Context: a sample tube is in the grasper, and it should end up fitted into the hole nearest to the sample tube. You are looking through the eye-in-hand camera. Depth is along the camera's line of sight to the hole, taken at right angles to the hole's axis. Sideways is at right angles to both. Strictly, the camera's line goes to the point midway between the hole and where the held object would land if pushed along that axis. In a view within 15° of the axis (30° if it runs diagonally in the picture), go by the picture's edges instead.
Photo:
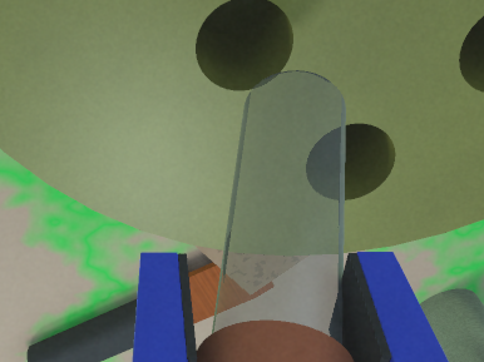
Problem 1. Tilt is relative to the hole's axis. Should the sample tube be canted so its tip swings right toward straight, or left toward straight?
Left
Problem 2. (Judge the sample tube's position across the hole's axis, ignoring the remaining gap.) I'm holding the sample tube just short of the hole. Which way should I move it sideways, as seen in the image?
Left.
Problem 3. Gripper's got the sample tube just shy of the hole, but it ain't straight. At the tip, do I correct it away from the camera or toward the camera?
Away
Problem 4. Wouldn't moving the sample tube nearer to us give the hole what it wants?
Yes
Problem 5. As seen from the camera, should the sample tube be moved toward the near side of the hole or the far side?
near
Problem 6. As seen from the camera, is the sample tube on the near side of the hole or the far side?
far
